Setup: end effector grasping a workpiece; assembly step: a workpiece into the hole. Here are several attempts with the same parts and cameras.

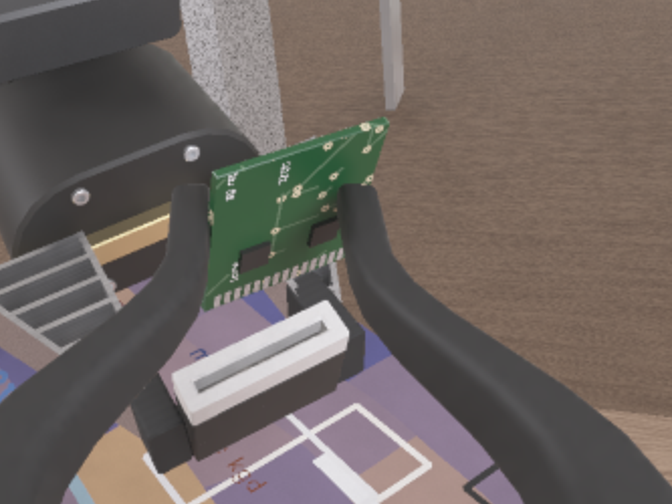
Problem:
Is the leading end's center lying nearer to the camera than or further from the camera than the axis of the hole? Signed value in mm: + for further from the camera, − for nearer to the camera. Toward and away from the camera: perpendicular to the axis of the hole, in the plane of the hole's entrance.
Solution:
1
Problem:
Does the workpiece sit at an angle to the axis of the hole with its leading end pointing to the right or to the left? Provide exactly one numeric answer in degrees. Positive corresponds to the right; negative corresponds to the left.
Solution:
-5
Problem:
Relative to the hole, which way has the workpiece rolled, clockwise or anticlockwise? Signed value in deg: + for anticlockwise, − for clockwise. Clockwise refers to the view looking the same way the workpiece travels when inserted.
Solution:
-1
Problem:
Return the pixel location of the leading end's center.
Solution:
(276, 280)
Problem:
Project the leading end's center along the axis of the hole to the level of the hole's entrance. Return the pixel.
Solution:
(271, 349)

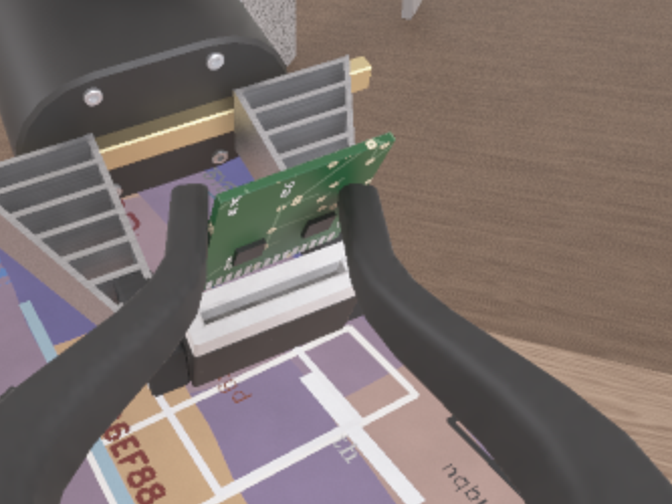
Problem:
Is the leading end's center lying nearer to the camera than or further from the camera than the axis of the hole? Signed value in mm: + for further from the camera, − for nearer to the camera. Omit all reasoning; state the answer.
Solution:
0
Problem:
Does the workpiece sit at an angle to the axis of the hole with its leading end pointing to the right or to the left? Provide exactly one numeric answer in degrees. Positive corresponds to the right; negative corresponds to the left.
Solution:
-5
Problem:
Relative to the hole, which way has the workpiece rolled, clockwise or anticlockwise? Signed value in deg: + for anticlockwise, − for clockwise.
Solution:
3
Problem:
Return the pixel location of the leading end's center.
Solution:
(266, 261)
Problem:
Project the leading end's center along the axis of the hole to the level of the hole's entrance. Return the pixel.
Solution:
(261, 285)

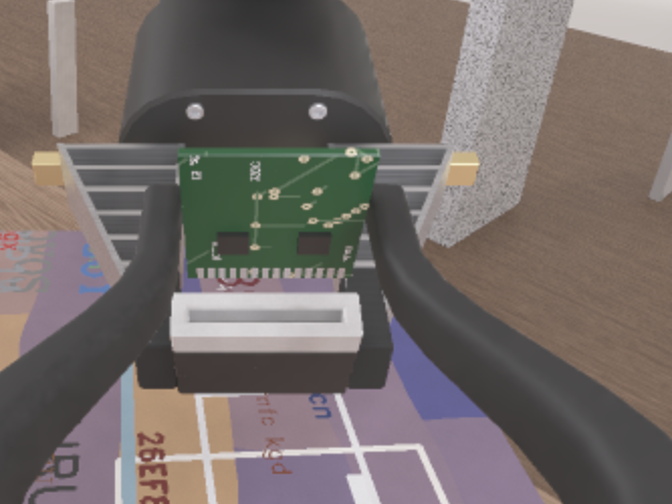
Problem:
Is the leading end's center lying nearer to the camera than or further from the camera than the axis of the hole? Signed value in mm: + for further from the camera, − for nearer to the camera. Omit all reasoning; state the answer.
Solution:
0
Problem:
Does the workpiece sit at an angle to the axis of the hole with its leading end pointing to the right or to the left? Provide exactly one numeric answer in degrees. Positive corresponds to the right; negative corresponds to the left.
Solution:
0
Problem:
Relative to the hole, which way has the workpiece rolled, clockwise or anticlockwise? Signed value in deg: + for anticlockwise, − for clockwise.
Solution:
0
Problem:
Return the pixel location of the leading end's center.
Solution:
(269, 275)
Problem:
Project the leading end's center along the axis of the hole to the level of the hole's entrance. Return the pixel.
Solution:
(266, 314)

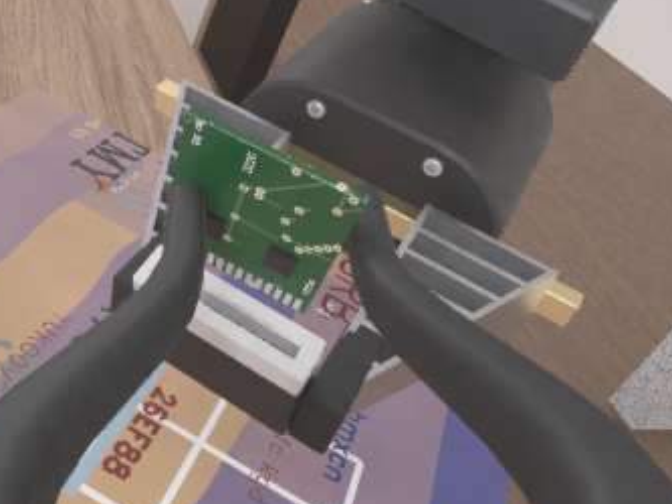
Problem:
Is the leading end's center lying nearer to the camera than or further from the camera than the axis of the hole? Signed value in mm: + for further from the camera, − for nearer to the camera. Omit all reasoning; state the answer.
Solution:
3
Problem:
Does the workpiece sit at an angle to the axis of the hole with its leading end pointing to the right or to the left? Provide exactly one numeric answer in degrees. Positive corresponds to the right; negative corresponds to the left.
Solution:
-7
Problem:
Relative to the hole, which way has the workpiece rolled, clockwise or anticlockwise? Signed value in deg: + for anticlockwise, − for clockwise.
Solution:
6
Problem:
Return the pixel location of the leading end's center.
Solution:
(232, 273)
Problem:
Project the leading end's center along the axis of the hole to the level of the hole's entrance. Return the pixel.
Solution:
(230, 294)

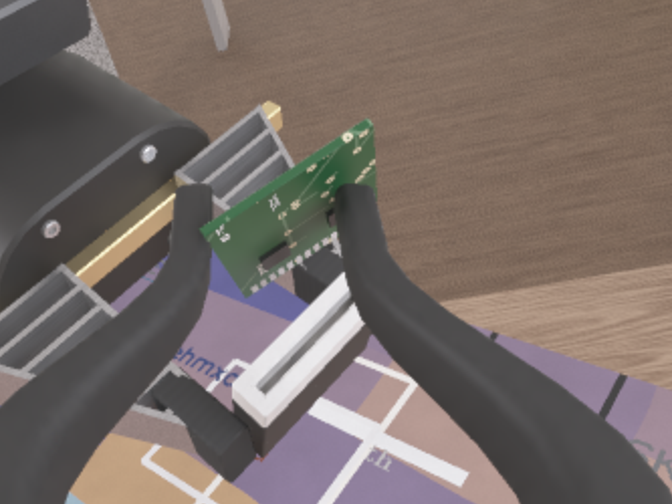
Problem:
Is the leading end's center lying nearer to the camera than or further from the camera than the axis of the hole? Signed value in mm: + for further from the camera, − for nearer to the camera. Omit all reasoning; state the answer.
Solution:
6
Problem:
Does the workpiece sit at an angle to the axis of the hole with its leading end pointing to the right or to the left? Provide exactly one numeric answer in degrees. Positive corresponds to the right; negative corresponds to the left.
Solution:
8
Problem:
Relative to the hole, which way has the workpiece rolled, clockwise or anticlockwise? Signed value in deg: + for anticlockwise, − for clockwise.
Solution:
-15
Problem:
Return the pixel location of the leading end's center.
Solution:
(310, 251)
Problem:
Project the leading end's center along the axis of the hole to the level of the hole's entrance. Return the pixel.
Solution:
(301, 307)

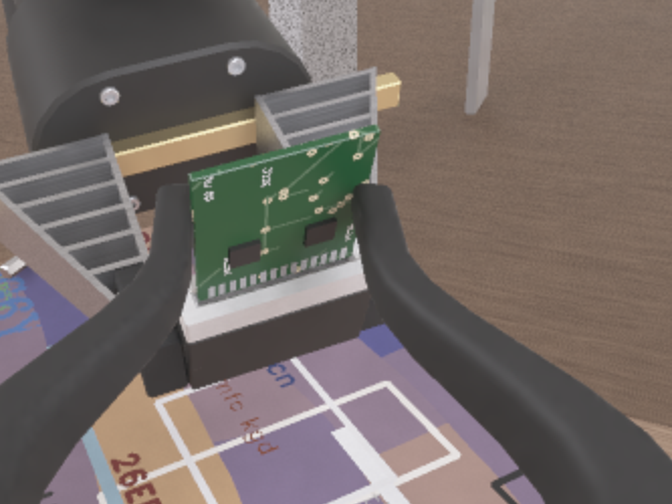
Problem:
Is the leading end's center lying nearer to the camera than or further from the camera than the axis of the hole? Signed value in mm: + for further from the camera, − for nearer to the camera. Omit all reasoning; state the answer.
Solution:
0
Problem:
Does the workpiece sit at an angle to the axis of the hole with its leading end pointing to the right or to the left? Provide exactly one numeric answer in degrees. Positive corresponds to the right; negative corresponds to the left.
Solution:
0
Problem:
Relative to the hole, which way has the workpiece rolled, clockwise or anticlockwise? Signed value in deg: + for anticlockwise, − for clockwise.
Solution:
0
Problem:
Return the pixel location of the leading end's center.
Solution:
(275, 275)
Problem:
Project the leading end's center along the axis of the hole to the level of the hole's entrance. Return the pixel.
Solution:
(275, 275)
